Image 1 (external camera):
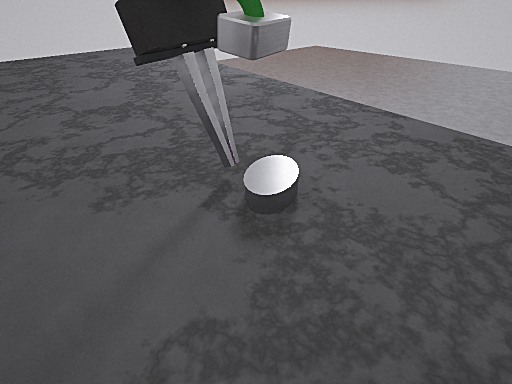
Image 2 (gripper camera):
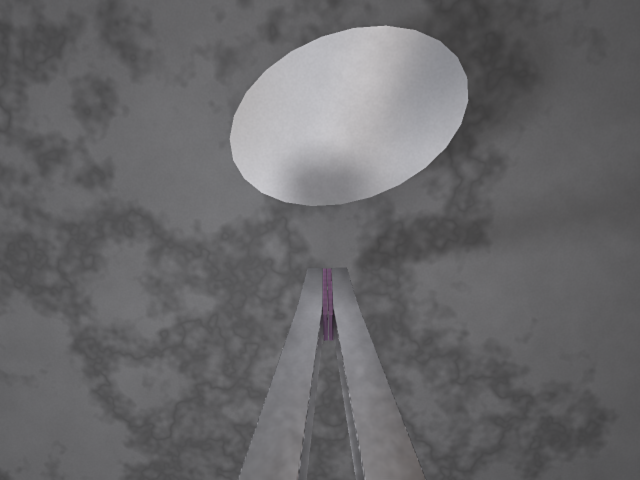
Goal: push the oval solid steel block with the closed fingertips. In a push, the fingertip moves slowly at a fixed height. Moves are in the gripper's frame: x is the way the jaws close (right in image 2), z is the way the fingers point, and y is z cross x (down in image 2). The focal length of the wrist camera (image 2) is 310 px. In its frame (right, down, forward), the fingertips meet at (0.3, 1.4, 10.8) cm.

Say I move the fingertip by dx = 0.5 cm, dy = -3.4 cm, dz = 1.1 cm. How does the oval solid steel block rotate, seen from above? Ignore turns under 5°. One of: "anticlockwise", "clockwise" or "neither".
neither

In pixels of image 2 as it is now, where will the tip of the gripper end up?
(340, 175)

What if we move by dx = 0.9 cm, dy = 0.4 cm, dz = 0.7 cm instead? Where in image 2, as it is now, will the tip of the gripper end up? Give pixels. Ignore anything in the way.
(350, 278)

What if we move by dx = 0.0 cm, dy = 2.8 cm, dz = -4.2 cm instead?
(330, 456)

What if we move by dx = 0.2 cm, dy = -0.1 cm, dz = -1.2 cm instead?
(335, 299)

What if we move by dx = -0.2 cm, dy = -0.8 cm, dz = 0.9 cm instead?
(321, 248)
